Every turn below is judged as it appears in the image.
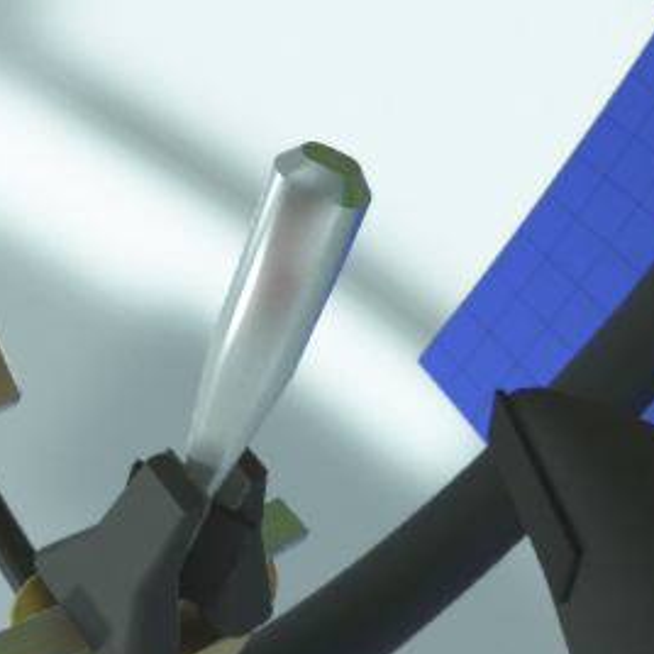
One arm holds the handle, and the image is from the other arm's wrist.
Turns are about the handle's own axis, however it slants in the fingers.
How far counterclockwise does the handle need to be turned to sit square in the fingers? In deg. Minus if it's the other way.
-27
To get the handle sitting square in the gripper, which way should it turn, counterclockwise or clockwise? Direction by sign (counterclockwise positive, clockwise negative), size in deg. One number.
-27
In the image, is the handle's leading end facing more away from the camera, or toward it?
toward
